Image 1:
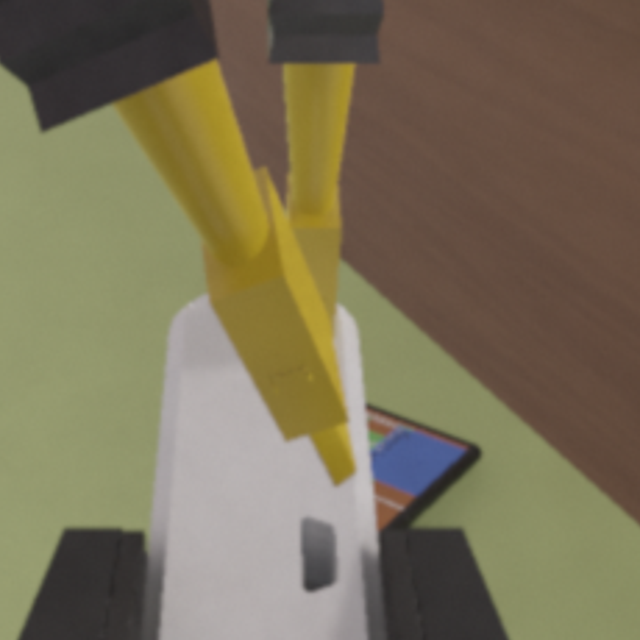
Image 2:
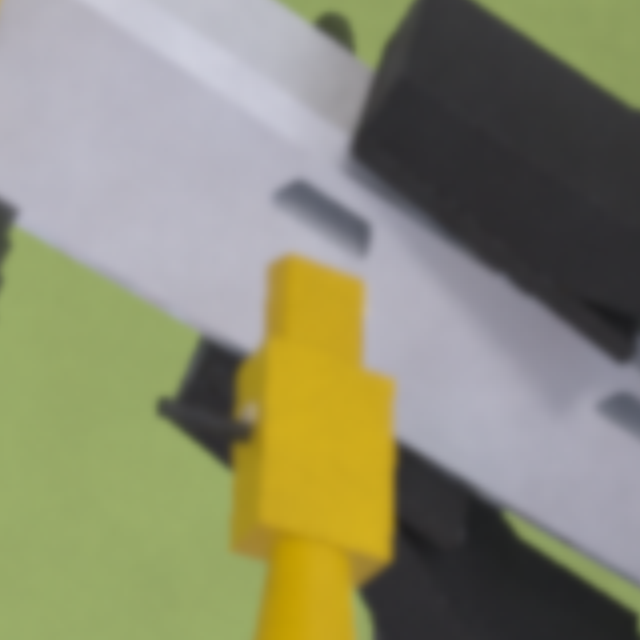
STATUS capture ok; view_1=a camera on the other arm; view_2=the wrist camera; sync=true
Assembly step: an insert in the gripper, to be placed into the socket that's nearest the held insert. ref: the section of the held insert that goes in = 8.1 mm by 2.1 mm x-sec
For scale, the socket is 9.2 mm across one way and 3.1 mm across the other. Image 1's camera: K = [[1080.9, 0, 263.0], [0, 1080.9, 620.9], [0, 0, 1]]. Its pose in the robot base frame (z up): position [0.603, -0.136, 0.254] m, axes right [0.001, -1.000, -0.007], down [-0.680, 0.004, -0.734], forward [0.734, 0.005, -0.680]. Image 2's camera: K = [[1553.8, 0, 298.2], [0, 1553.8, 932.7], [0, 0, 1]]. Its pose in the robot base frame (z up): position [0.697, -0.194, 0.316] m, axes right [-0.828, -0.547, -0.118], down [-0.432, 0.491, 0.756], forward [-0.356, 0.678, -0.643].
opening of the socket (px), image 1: (319, 553)
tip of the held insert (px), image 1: (340, 446)
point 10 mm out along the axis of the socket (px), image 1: (324, 466)
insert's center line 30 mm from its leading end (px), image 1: (192, 138)
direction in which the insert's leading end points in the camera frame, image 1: [0.34, 0.45, 0.82]
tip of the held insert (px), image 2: (321, 273)
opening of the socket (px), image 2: (325, 217)
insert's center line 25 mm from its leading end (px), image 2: (308, 584)
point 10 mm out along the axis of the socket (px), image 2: (325, 287)
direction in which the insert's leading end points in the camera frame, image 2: [0.04, -0.97, 0.24]
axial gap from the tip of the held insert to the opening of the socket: 11 mm
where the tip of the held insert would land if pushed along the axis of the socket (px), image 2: (322, 195)
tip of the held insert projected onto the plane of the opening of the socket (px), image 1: (333, 543)
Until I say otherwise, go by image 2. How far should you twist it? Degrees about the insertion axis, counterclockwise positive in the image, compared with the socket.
-5
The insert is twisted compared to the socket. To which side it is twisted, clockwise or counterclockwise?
Counterclockwise
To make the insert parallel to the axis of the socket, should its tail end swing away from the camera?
no
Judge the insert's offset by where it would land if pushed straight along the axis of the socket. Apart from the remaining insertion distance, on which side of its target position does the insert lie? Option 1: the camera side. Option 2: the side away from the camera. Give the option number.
1
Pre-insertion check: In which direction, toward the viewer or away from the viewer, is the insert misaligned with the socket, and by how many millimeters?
Toward the viewer, 2 mm
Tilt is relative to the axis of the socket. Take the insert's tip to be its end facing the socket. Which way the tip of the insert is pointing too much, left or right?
It points too much to the right.
